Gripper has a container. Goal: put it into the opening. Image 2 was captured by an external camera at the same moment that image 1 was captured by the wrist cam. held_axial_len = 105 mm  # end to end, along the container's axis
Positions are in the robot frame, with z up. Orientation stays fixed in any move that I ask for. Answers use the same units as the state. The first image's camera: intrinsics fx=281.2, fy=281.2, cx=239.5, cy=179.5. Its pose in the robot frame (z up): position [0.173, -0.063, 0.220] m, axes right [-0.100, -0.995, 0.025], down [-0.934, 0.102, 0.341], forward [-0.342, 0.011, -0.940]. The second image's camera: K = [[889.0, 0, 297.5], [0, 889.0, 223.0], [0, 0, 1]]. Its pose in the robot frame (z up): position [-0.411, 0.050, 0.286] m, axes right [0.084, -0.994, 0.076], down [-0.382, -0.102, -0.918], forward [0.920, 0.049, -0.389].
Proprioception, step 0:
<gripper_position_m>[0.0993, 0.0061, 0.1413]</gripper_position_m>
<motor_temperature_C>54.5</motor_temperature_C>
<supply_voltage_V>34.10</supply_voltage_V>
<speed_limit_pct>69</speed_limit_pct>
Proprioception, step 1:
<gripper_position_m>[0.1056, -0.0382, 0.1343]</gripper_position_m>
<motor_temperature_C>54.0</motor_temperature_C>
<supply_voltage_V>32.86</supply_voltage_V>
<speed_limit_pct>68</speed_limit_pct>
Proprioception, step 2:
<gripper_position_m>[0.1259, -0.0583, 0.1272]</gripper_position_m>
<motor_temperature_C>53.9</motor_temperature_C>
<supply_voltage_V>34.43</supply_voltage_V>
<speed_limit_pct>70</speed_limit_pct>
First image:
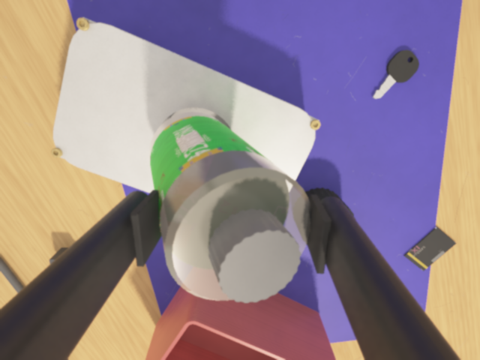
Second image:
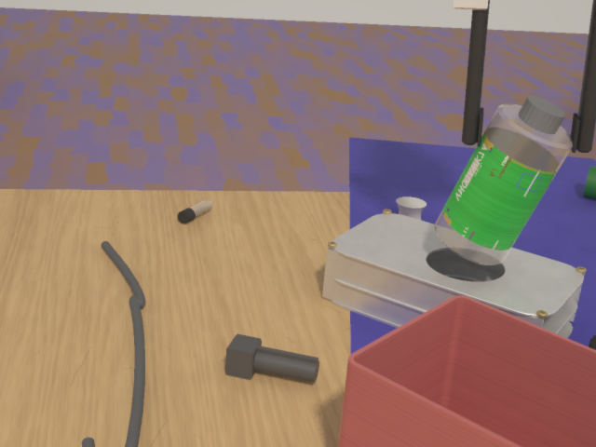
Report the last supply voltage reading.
34.43 V

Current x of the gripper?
0.1259 m

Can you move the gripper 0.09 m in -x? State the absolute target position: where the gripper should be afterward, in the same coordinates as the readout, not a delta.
[0.0359, -0.0583, 0.1272]

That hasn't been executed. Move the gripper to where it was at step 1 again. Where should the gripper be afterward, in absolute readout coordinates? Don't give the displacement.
[0.1056, -0.0382, 0.1343]
